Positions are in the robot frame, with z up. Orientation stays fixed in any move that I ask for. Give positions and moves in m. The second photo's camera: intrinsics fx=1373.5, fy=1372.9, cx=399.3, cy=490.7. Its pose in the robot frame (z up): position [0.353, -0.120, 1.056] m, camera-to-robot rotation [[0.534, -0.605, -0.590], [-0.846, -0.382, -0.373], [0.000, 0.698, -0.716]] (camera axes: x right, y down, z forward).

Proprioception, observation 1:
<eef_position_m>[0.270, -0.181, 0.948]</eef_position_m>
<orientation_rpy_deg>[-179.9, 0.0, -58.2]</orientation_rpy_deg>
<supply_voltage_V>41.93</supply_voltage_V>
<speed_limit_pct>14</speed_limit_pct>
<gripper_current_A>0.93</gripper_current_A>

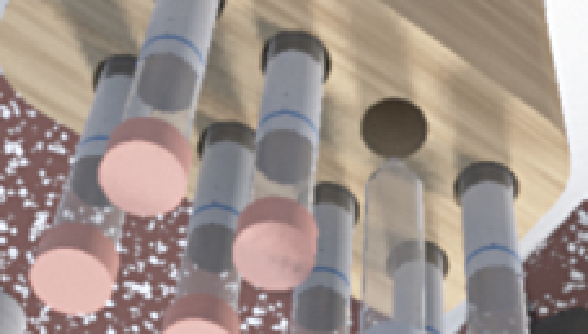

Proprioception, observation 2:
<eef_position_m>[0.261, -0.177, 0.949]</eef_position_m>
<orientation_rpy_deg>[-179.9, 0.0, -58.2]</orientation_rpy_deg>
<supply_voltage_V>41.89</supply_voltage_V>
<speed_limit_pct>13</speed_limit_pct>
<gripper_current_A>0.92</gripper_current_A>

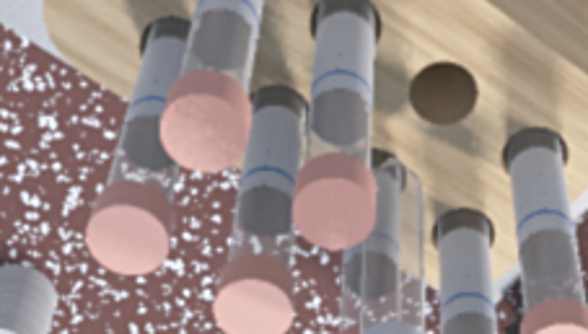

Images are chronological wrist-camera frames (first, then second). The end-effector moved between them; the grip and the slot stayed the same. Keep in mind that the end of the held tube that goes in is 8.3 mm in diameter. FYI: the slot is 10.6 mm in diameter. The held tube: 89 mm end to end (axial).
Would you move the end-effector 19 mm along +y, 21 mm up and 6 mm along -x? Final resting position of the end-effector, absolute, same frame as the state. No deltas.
[0.255, -0.158, 0.970]
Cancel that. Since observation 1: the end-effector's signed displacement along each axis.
[-0.009, 0.004, 0.001]
